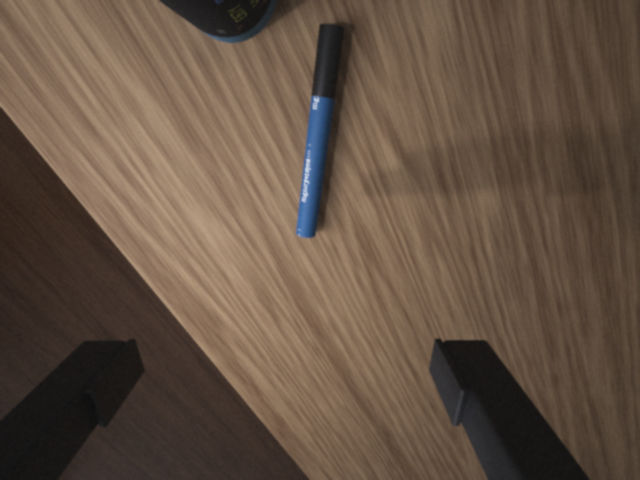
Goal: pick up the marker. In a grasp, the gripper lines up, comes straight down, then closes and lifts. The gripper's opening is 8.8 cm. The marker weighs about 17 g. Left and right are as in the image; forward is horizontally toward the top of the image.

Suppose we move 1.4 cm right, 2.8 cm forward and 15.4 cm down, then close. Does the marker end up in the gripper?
Yes
